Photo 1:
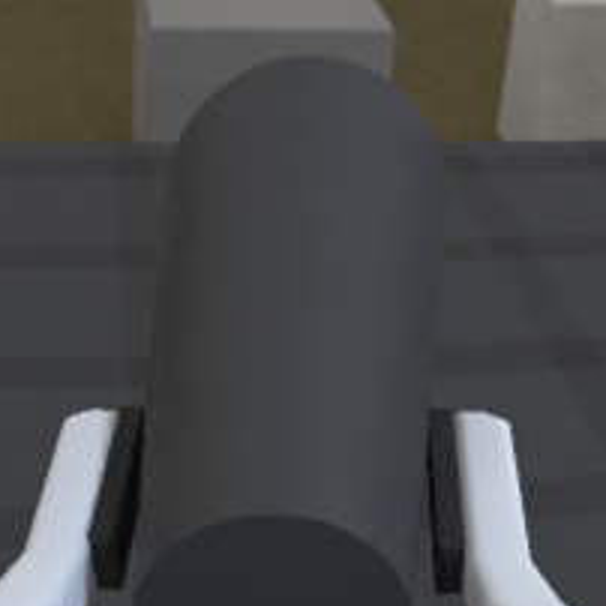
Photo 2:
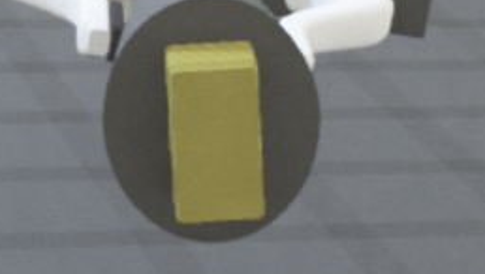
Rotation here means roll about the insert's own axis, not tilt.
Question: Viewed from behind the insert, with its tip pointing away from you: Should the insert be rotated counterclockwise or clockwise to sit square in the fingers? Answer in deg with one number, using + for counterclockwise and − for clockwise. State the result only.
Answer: 12

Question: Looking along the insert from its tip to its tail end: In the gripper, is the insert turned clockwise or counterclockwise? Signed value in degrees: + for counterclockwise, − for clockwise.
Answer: 12

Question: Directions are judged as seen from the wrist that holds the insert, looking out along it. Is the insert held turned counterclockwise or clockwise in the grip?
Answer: Clockwise
